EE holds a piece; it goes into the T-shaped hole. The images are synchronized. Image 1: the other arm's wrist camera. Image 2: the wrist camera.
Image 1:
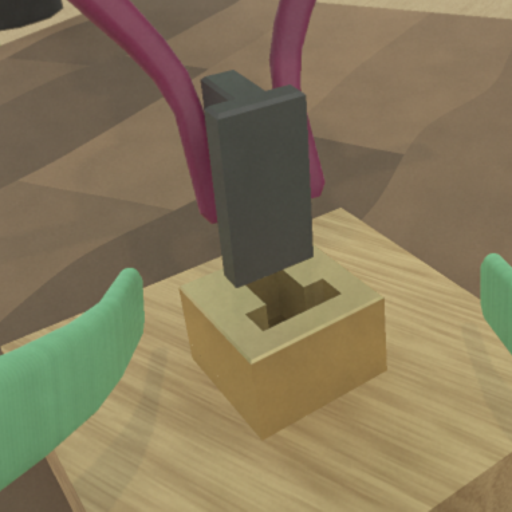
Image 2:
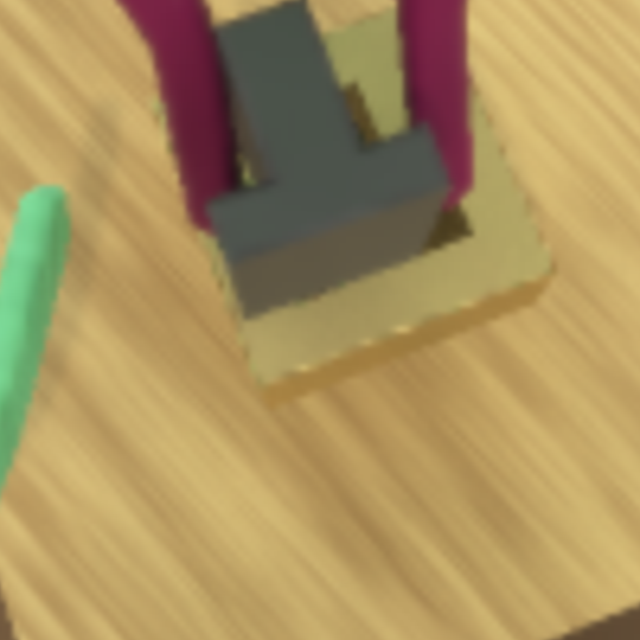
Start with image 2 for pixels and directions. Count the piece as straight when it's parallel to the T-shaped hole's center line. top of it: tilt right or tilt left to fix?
left

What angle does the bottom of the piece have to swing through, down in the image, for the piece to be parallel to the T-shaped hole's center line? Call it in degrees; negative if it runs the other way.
+3

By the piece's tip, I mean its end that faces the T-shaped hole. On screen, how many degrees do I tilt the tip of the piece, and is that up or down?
3°, down

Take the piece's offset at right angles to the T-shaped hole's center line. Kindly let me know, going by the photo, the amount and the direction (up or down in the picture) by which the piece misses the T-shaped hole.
Down, 4.5 mm

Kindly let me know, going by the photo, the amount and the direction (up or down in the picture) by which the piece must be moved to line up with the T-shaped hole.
Up, 4.5 mm

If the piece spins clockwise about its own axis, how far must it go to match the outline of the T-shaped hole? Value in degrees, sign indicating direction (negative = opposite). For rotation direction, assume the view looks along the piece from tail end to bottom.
-1

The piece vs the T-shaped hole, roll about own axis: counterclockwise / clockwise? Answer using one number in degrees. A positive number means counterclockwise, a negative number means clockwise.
-1
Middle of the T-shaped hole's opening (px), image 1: (279, 290)
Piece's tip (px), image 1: (254, 254)
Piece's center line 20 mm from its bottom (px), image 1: (245, 147)
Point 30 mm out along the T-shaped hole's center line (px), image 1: (261, 139)
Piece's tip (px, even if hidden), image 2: (300, 204)
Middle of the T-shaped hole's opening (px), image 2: (349, 182)
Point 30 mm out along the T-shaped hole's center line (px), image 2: (347, 78)
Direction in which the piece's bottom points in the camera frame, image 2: [-0.01, 0.20, 0.98]
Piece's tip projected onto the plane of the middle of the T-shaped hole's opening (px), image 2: (304, 235)
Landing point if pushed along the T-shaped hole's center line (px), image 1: (262, 309)
